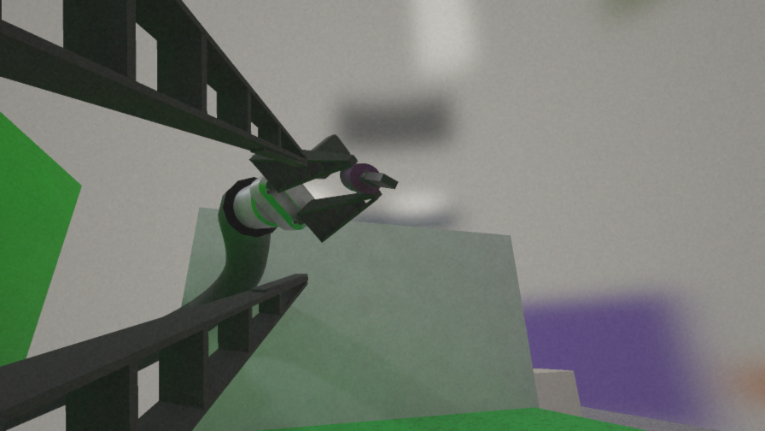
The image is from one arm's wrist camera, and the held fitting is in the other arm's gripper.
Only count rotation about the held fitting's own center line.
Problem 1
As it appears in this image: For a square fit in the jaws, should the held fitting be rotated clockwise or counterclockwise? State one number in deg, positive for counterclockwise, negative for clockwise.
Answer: -25
